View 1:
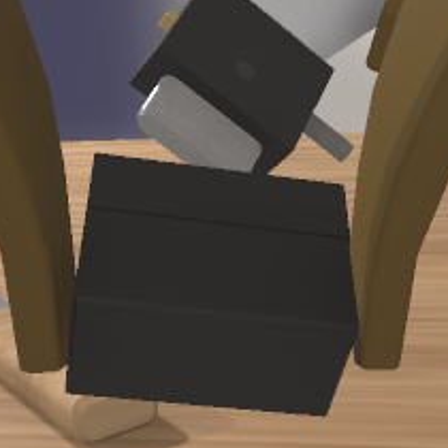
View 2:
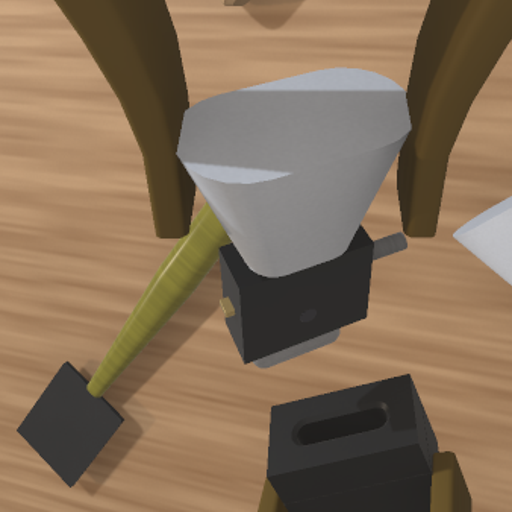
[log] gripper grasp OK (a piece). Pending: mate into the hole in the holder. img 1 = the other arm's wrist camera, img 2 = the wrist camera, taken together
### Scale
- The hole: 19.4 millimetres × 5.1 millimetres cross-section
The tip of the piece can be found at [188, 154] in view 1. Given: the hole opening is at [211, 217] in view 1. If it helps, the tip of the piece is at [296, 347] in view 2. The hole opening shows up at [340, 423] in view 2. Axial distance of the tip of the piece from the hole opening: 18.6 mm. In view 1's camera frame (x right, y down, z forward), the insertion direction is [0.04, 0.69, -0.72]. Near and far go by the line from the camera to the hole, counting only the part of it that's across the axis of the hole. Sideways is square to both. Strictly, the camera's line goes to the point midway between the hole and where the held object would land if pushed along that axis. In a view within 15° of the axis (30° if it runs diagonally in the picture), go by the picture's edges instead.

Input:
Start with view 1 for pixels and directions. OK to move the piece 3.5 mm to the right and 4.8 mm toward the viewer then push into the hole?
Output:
Not yet. Tilt the piece's back end 21° to the left and 5° away from the viewer, pivoting on its tip. Turn it 24° clockwise, as seen from its back end. Then make that move, and guide it straight in.
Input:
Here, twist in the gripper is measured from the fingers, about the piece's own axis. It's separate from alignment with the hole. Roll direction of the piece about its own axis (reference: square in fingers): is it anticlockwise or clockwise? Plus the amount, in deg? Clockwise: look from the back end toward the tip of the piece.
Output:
24° anticlockwise
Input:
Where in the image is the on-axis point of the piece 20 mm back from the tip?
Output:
[237, 72]
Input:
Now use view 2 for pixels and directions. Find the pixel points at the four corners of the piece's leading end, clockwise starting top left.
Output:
[251, 355], [331, 324], [340, 339], [259, 371]
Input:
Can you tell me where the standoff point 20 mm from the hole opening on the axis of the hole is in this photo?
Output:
[307, 359]
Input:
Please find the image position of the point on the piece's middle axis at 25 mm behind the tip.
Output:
[296, 262]
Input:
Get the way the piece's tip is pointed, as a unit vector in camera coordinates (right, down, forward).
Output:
[-0.04, 0.77, 0.64]
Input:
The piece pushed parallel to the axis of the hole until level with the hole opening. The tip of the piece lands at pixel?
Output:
[326, 405]
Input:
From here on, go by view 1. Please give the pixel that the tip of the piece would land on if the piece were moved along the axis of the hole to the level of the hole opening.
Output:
[184, 243]
